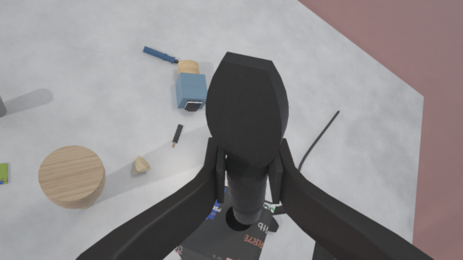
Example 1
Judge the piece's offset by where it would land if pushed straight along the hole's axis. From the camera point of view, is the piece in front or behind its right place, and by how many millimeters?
Behind, 2.2 mm
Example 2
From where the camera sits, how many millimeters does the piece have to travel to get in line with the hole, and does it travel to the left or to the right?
3.4 mm, to the left
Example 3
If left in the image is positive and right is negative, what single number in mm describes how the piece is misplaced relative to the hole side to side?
-3.4 mm
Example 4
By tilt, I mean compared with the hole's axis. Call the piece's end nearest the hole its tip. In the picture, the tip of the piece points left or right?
right
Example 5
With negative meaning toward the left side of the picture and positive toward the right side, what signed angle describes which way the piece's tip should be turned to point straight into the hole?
-3°
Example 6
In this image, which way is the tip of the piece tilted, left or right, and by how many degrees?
Right, 3 degrees
